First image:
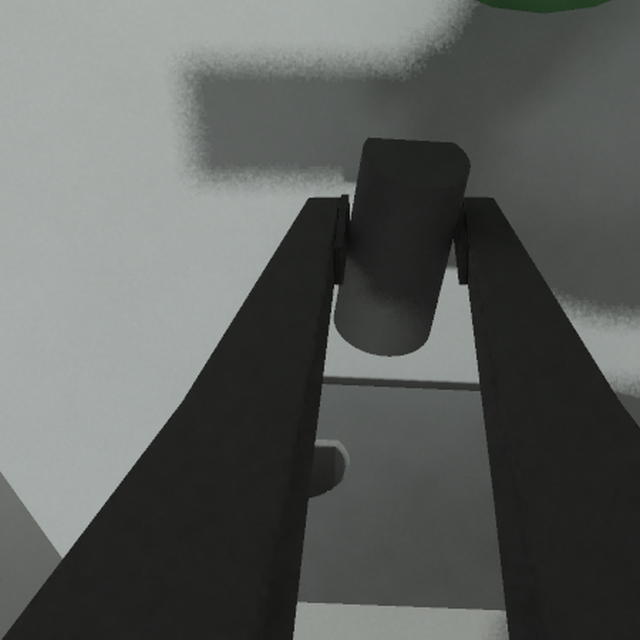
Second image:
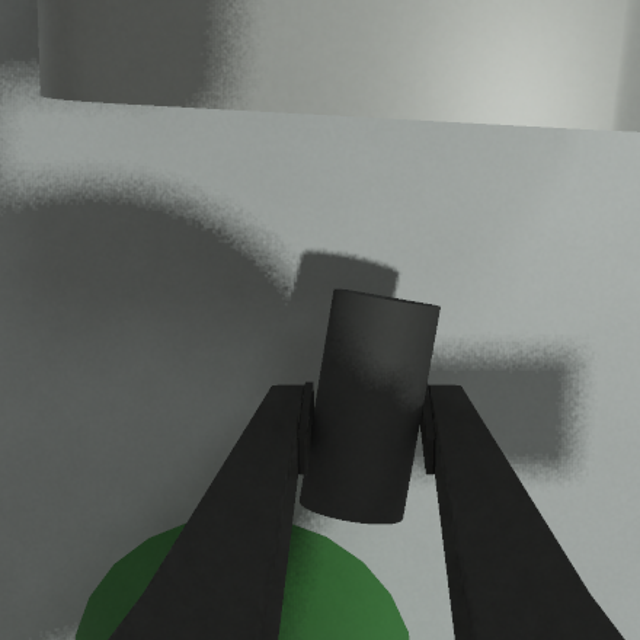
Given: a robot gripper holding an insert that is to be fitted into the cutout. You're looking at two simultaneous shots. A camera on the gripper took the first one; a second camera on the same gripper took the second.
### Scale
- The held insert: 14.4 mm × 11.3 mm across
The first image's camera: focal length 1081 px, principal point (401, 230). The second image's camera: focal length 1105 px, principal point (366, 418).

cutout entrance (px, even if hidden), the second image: (502, 113)
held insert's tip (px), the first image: (382, 322)
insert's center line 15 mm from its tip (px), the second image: (368, 408)
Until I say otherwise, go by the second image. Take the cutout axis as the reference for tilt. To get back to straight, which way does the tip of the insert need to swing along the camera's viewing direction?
Toward the camera
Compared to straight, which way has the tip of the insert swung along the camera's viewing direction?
Away from the camera
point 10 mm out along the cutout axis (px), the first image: (292, 408)
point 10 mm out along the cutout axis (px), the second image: (495, 194)
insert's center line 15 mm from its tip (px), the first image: (399, 242)
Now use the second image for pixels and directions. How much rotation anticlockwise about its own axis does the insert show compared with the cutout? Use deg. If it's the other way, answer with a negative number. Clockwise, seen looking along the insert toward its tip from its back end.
10
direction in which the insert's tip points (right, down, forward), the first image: [-0.17, 0.80, 0.58]
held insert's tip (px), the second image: (387, 297)
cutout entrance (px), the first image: (292, 461)
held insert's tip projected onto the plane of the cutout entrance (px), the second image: (398, 106)
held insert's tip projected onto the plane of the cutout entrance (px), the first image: (375, 455)
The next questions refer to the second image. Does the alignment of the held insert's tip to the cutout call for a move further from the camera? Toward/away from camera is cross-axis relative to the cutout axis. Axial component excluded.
no
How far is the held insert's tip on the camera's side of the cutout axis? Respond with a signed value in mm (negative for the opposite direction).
-1.4
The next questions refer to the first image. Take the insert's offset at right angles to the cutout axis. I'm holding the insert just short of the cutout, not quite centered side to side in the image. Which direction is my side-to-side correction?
Leftward.
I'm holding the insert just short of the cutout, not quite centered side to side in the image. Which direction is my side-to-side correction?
Leftward.
